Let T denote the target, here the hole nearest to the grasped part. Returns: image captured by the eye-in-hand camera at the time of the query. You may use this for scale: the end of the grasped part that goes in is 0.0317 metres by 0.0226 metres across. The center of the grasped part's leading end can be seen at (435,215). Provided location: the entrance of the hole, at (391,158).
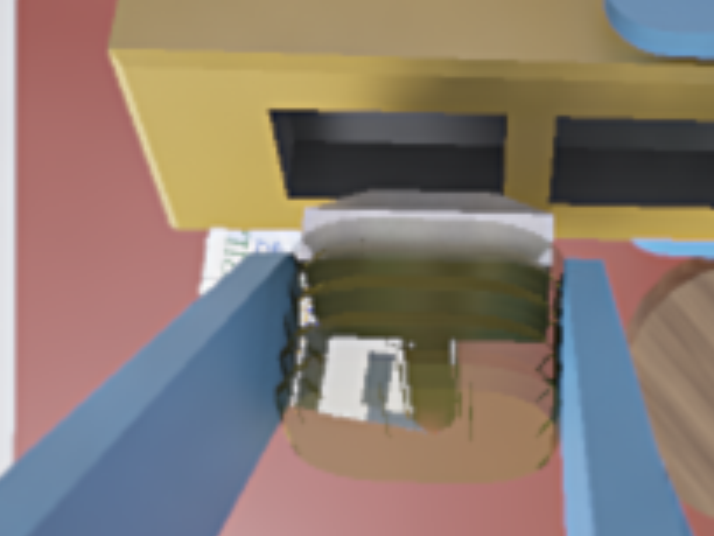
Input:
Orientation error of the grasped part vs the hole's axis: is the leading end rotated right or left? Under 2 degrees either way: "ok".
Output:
ok
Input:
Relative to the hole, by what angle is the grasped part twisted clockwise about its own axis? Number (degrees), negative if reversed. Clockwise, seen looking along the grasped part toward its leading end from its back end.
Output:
-1
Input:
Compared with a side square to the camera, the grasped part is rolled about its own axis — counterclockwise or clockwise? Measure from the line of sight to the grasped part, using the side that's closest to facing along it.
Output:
Counterclockwise
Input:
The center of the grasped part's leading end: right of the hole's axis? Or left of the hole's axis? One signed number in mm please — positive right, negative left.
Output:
6.6
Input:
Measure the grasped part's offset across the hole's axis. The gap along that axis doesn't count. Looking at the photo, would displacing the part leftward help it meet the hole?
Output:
Yes
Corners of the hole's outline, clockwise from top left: (267,108), (507,114), (504,204), (286,198)
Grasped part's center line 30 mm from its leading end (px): (421,419)
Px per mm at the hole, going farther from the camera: 3.8
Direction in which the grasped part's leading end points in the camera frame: [0.01, -0.84, 0.54]
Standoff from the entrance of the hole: 10.5 mm
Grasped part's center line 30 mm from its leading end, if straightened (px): (425,419)
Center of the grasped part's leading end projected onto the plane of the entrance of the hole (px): (439,151)
